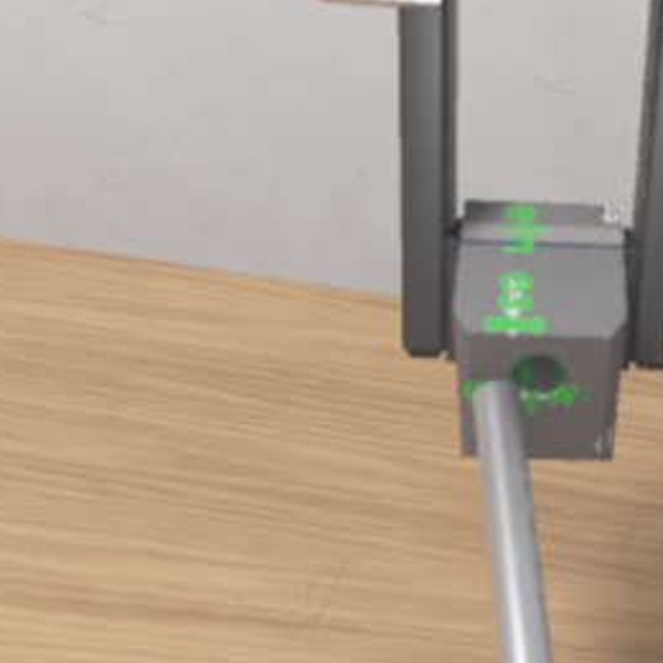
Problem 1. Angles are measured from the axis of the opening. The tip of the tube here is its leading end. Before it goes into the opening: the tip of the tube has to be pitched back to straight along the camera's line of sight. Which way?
Away from the lens
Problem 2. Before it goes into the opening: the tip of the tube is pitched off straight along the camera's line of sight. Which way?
Toward the lens
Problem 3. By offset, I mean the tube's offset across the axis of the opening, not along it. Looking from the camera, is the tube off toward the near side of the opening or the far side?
Far side
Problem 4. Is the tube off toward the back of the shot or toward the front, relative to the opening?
Toward the back
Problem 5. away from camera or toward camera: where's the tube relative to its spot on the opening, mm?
away from camera, 4 mm
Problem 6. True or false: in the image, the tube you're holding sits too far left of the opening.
True
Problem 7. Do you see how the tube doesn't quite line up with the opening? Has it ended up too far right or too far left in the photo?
It's ended up too far left.
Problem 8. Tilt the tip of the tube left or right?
Right
